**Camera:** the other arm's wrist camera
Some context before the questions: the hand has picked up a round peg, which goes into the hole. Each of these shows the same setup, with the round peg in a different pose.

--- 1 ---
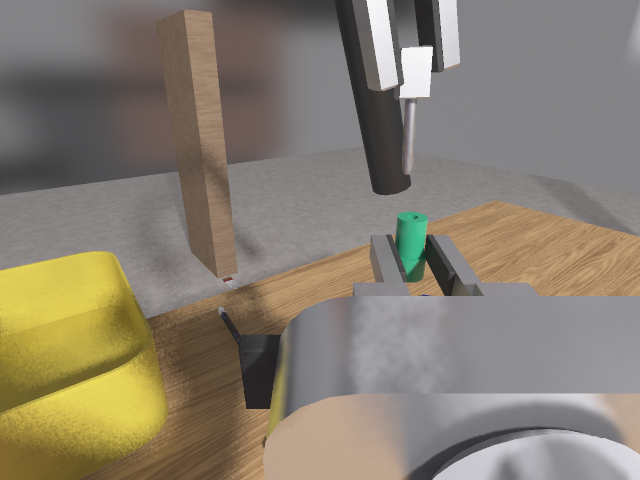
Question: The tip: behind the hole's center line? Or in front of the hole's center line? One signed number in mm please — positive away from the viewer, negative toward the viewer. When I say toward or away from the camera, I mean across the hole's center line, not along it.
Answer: -2

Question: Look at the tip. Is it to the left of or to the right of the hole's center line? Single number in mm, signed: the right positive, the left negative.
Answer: -4

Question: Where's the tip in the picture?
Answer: (406, 174)

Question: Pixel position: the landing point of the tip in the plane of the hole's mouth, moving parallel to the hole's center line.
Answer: (402, 217)

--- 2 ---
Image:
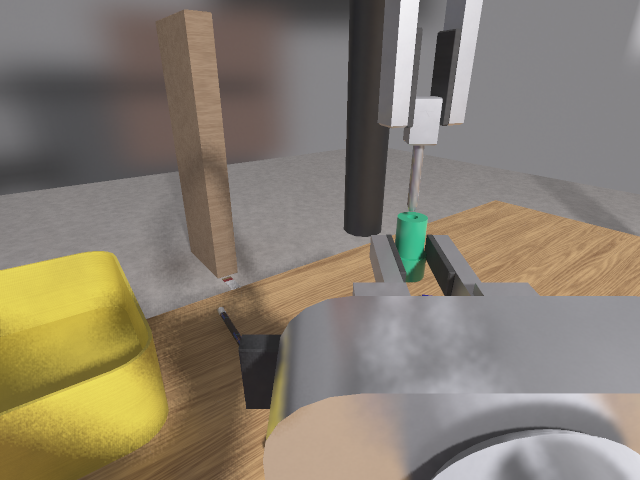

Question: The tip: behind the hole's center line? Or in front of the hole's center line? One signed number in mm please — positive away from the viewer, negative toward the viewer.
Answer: 1

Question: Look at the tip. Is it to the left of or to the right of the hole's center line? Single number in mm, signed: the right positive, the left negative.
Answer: -1

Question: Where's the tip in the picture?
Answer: (411, 210)

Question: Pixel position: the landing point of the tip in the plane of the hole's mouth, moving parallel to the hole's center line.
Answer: (411, 215)

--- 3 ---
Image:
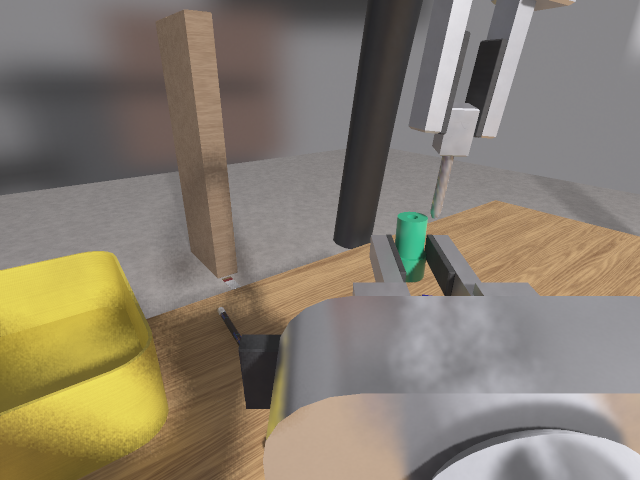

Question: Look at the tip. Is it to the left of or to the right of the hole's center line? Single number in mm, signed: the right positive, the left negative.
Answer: 8

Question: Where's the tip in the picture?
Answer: (434, 217)

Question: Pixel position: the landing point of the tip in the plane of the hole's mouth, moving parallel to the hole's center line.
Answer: (434, 218)

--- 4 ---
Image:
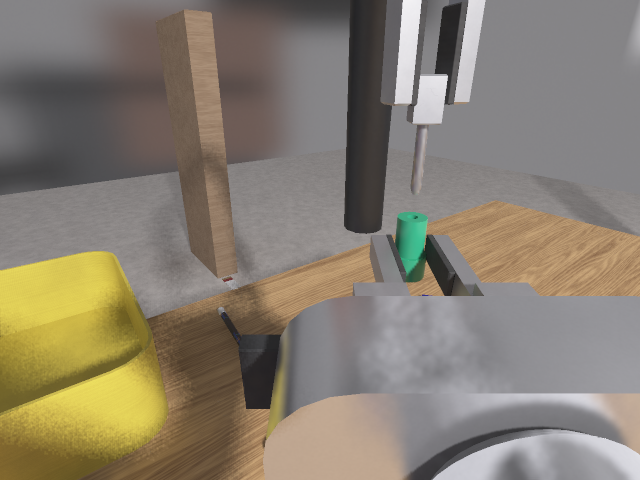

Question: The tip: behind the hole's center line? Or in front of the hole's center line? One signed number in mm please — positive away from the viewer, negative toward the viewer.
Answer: 0

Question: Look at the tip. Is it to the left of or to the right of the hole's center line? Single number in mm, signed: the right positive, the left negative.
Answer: 0

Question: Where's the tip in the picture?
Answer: (415, 194)

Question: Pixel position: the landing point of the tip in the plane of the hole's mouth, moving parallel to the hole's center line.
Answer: (412, 216)

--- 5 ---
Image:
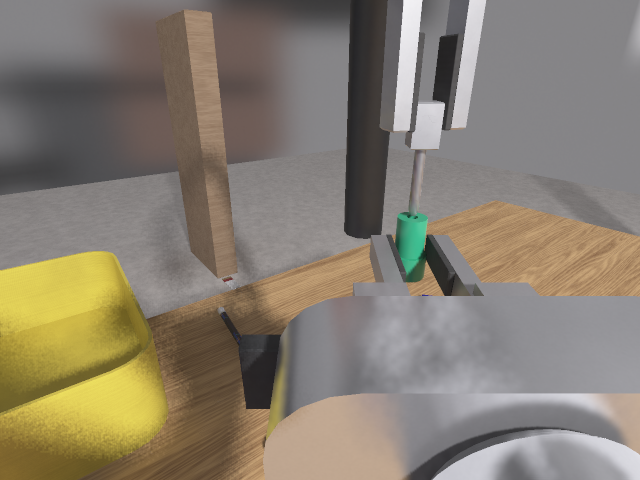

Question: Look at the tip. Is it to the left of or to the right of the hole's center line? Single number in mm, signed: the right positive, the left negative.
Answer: 0

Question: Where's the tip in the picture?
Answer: (412, 214)

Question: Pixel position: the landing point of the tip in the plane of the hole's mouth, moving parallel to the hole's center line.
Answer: (412, 216)

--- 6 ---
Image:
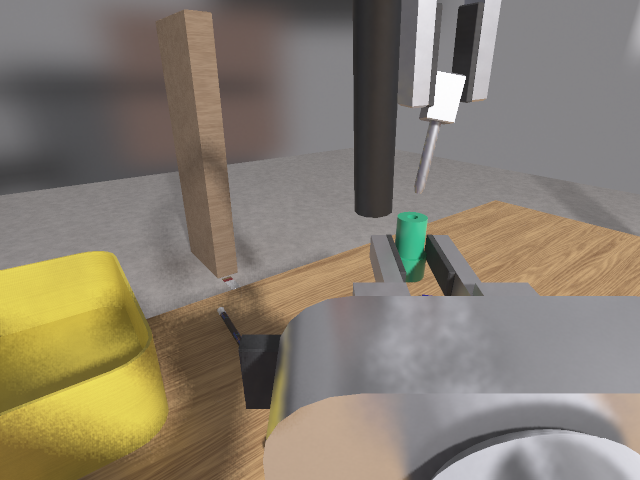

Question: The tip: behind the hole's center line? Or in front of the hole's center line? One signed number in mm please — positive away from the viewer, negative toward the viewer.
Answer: -2

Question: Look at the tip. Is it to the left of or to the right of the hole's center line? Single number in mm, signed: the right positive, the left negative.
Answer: 1

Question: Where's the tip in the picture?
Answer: (417, 193)

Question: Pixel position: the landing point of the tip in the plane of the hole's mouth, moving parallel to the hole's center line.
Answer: (415, 218)

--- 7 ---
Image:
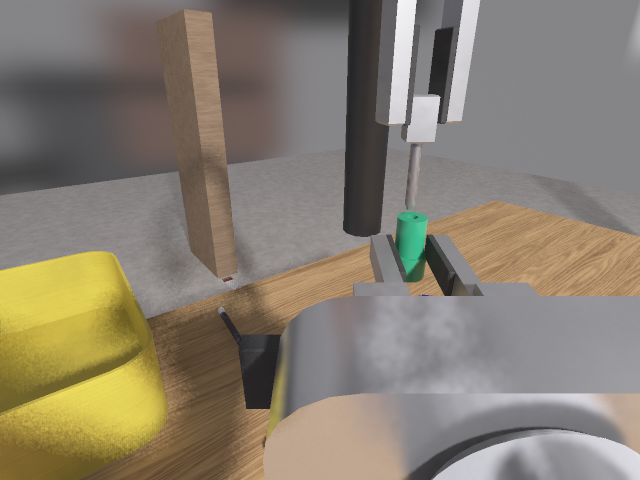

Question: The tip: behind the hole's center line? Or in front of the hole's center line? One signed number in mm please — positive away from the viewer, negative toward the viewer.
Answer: 1

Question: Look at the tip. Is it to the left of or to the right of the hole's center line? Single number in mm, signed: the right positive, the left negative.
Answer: -2

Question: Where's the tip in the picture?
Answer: (409, 209)

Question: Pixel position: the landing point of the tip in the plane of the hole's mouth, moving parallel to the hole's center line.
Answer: (408, 216)

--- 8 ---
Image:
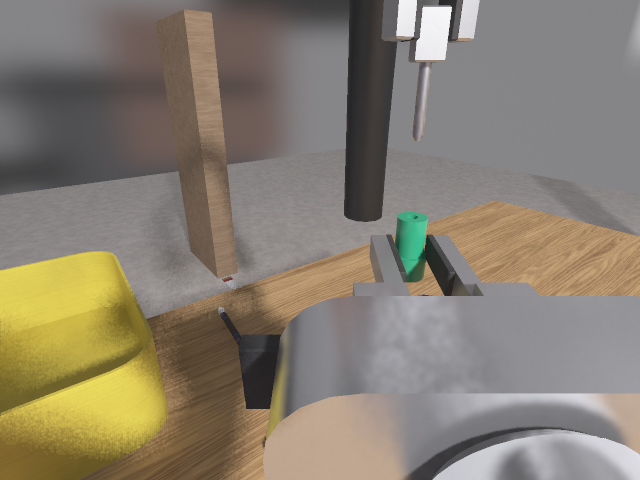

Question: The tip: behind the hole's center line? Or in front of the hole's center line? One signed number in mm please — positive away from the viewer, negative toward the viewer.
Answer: 4

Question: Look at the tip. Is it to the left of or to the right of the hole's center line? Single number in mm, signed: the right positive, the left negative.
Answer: -1

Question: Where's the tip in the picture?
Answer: (417, 140)

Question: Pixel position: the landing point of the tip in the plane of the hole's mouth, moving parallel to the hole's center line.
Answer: (409, 213)
